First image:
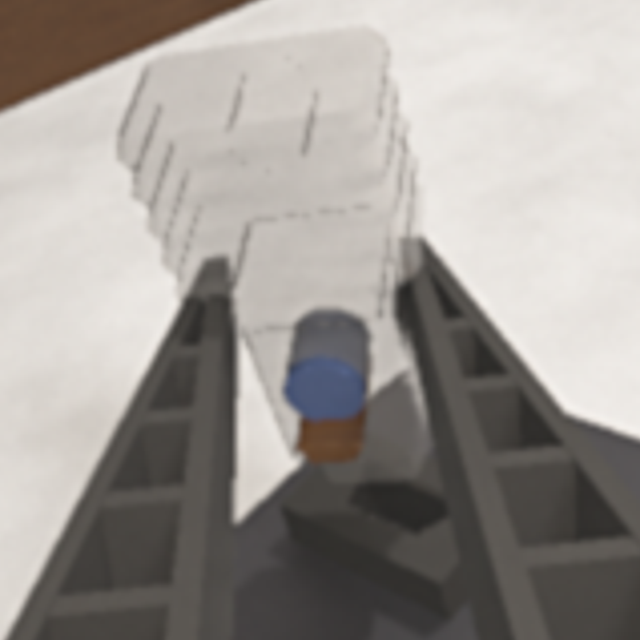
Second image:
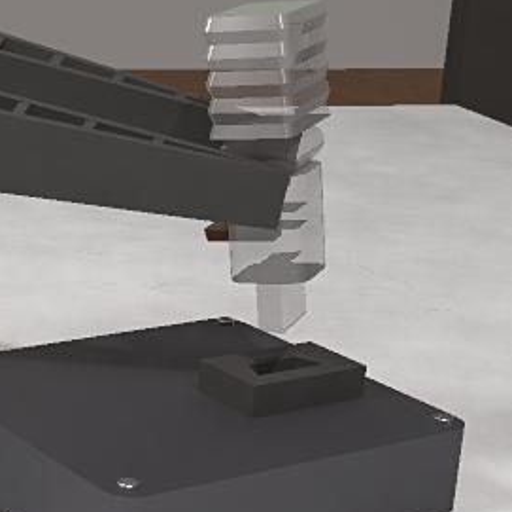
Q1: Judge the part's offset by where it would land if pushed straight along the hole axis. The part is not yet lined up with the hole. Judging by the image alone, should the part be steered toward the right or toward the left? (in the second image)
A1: Toward the right

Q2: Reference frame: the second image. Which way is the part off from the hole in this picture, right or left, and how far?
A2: Left, 1.4 mm

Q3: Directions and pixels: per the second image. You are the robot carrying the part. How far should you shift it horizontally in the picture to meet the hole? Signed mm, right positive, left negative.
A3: +1.4 mm

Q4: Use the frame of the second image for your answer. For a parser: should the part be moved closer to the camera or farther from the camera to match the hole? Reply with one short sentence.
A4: It should be moved closer to the camera.

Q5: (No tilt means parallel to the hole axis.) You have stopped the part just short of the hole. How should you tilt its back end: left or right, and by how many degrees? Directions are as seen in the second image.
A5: Right, 8°

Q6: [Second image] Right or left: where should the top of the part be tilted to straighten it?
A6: right

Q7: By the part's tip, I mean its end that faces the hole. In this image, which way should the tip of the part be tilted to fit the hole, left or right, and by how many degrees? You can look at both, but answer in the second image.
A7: Left, 8 degrees
